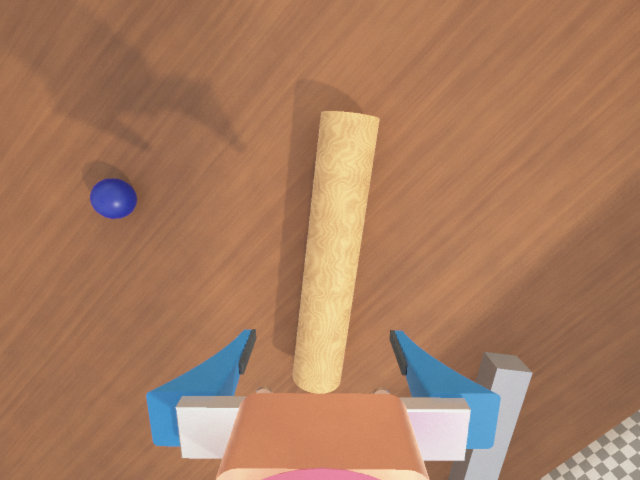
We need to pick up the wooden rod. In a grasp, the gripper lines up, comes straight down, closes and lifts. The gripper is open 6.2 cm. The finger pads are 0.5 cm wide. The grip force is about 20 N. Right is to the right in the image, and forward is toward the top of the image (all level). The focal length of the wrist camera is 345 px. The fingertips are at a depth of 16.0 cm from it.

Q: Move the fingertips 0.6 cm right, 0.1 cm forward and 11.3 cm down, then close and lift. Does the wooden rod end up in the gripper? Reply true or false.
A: true

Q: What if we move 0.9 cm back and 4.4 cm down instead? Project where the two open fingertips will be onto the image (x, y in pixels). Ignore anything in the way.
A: [270, 310] and [375, 310]

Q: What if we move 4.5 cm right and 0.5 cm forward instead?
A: [352, 323] and [488, 324]

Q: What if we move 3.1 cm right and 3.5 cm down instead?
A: [323, 301] and [433, 302]

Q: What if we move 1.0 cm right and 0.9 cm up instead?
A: [275, 344] and [416, 345]

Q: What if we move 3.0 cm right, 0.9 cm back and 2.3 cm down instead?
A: [320, 328] and [436, 328]

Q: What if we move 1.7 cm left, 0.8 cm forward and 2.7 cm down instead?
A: [233, 295] and [349, 295]

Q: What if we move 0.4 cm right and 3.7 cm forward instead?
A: [260, 257] and [402, 257]

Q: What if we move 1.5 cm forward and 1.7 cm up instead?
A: [246, 321] and [399, 322]
